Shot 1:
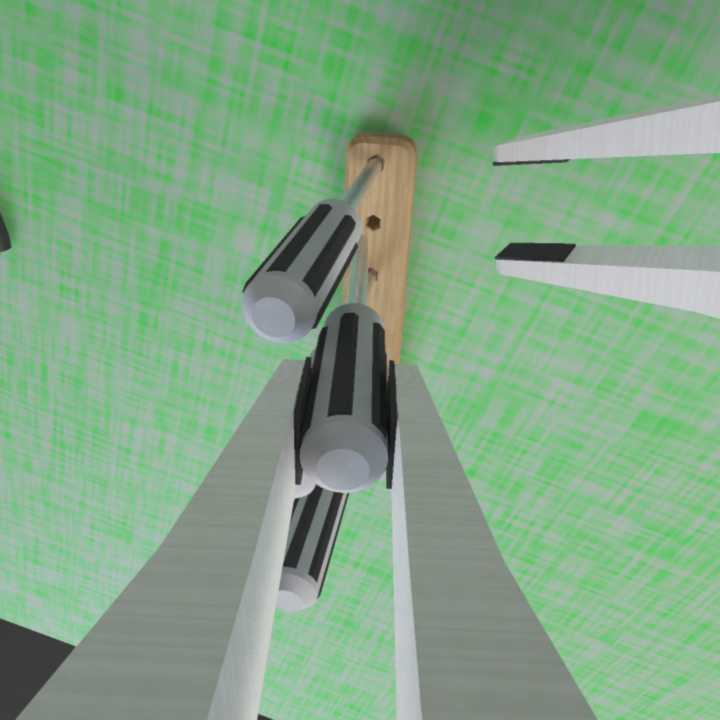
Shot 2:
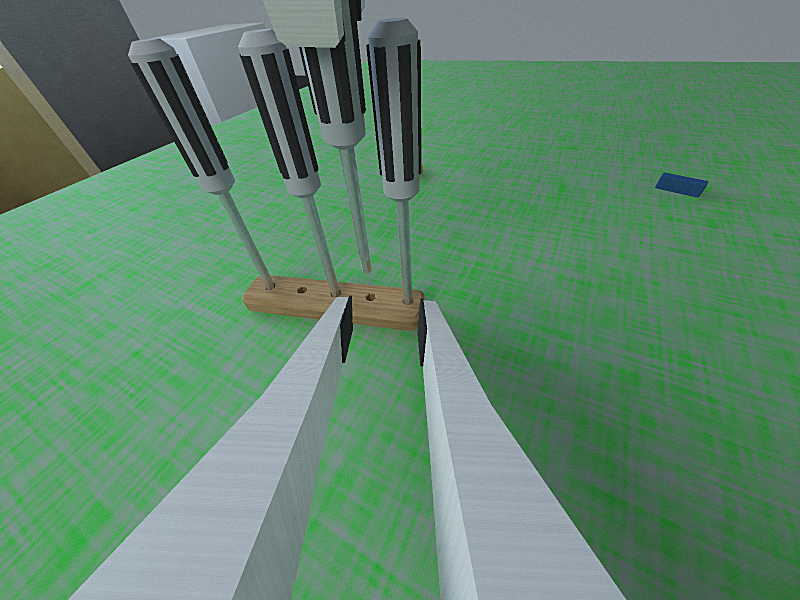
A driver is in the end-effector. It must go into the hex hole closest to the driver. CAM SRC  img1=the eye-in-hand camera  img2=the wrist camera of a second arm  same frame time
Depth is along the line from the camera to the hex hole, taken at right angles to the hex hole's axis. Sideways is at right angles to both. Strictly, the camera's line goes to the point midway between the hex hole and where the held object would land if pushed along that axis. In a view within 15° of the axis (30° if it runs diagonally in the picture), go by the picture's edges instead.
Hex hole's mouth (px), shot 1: (373,222)
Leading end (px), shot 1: (361,240)
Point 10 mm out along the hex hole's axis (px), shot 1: (368,231)
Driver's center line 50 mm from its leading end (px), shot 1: (356,296)
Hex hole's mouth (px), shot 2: (370,296)
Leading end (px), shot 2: (366,270)
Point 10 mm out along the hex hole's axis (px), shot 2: (368,284)
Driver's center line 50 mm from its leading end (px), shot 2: (353,189)
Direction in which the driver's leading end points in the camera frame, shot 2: [0.04, 0.56, 0.83]
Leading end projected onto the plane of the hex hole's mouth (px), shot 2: (371,296)
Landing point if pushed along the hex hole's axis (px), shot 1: (371,222)
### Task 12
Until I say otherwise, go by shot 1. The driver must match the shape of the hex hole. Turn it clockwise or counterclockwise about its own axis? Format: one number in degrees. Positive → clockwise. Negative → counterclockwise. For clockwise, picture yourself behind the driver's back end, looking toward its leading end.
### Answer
0.6
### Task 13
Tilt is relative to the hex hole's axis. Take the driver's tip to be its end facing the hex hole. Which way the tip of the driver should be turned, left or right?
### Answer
It should be turned to the right.
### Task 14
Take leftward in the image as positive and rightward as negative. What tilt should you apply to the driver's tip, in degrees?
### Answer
-6.7°
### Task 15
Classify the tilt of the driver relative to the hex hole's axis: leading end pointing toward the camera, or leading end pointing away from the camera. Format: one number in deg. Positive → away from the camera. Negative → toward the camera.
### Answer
7.5
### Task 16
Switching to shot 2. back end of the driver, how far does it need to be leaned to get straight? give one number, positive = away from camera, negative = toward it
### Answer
+10.0°
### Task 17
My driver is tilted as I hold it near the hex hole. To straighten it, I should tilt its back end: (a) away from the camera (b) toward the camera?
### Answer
a
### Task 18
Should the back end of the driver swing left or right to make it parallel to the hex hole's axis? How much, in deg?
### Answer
Left, 0.4°
